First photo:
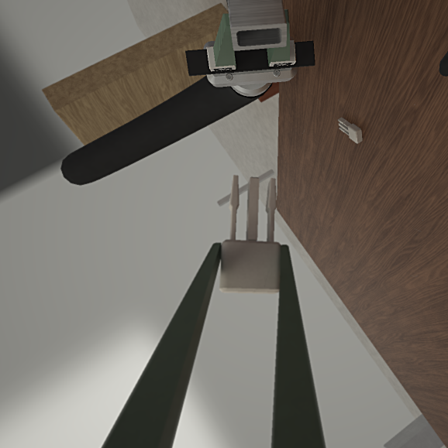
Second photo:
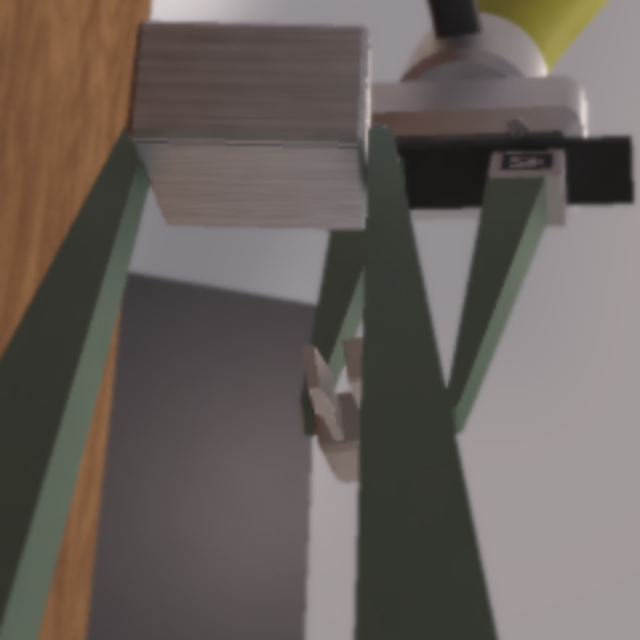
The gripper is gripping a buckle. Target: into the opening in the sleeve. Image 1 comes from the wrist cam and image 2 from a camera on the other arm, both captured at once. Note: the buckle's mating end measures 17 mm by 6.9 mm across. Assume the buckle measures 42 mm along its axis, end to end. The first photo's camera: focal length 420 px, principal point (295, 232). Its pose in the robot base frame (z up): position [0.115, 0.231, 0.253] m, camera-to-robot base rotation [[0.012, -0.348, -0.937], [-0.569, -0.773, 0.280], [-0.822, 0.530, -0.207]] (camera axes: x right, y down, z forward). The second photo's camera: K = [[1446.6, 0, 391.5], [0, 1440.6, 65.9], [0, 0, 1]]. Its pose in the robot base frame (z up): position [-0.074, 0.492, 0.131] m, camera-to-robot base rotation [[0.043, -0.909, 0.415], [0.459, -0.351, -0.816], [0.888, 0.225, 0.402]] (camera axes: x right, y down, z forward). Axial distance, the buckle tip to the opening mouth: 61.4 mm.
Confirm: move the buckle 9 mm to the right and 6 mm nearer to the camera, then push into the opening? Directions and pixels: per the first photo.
Not yet. Tilt the buckle's back end 8° to the right and 8° nearer to the camera, pivoting on its leading end. Roll it 10° anticlockwise, as seen from its back end. Then make that move, and guide it straight in.

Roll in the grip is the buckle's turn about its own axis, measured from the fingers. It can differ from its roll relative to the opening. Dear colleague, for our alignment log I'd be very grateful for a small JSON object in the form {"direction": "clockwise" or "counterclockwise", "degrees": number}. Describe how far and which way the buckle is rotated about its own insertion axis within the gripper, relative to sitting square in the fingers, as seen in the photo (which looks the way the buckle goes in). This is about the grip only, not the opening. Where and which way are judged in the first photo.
{"direction": "clockwise", "degrees": 11}

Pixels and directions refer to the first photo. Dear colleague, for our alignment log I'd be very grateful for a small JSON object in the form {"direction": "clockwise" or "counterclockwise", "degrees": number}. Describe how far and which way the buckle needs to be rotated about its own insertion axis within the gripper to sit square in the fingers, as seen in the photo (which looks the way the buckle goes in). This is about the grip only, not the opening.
{"direction": "counterclockwise", "degrees": 11}
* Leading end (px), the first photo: (253, 179)
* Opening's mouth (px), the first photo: (259, 37)
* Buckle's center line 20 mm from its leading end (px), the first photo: (251, 232)
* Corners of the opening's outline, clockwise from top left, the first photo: (236, 31), (281, 27), (281, 43), (237, 46)
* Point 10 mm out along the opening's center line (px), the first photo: (262, 56)
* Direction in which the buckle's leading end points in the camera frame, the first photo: [0.01, -0.98, 0.21]
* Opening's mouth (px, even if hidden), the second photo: (269, 175)
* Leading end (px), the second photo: (356, 358)
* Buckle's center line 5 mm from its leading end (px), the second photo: (360, 370)
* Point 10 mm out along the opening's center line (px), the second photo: (275, 204)
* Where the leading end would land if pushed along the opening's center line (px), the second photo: (346, 230)
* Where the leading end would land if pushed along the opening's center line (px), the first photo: (239, 50)
